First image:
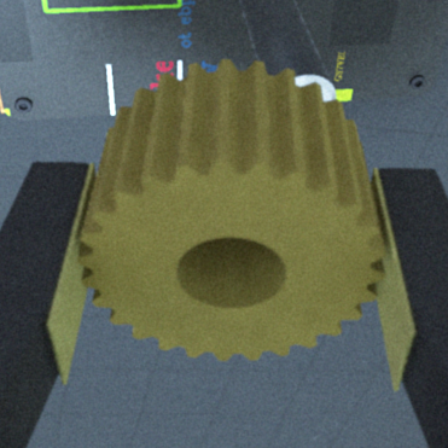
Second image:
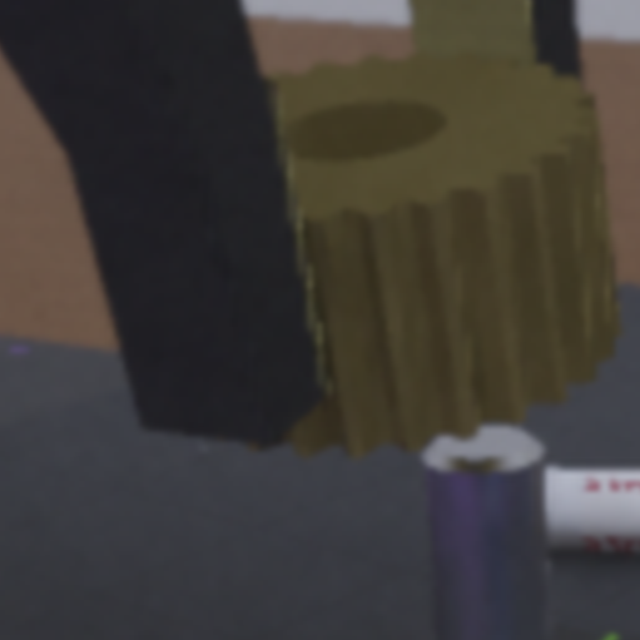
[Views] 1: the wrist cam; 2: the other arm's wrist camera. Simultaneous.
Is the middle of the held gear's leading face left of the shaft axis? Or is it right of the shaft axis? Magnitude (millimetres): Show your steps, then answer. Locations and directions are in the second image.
Leading end at [395, 351], shaft at [483, 441]
Gap along the axis ≈ 14.8 mm
Pushed straight on, it lands at [405, 492]
Its miss has a component of 80.2 px left
Scale that way ≈ 9.72 px/mm
Offset = 80.2 / 9.72 = 8.3 mm
Answer: Left, 8.3 mm
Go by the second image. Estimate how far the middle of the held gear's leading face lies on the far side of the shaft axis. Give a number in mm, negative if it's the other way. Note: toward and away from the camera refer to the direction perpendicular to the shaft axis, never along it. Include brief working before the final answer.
The second image: leading end at [395, 351], shaft at [483, 441]
The first image: leading end at [233, 165], shaft at [305, 105]
Let g be the gap along the axis, d the offset away from the second image's camera, and s the offset to the right in the second image
s ≈ -8.2 mm
In the second image it looks 9.4 mm out along the axis: 0.95 g + 0.32 d + 0.01 s = 9.4
In the first image it looks -15.4 mm across the axis (right is positive): 0.98 d + 0.17 s = -15.4
Solving: g = 14.8 mm, d = -14.3 mm
Answer: -14.3
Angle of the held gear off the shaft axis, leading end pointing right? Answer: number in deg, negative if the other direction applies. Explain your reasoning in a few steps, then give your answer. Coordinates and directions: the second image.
Leading end at [395, 351]
20 mm back along its center line: [365, 160]
If it were straight, that would be at [381, 150]
The difference has a component of 15.9 px left
At about 10.64 px/mm, that's 15.9 / 10.64 = 1.5 mm
Its tail end leans asin(1.5 / 20) = 4° that way, so its leading end points right
Answer: 4
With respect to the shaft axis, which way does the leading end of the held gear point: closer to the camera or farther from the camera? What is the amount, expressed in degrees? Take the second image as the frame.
Farther, 8 degrees
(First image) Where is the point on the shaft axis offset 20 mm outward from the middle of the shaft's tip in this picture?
[332, 177]
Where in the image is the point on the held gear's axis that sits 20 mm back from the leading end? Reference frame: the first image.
[231, 257]
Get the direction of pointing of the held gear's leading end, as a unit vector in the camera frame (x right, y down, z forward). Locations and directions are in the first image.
[0.01, -0.58, 0.81]
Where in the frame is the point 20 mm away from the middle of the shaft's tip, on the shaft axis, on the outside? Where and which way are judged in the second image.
[472, 259]
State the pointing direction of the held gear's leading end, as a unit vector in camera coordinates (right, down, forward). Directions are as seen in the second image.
[0.07, 0.87, 0.48]
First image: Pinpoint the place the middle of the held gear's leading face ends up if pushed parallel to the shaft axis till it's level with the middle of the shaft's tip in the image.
[222, 112]
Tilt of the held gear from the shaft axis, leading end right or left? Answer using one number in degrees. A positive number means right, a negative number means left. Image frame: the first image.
9
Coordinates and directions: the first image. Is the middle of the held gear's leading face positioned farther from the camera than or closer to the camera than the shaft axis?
Closer
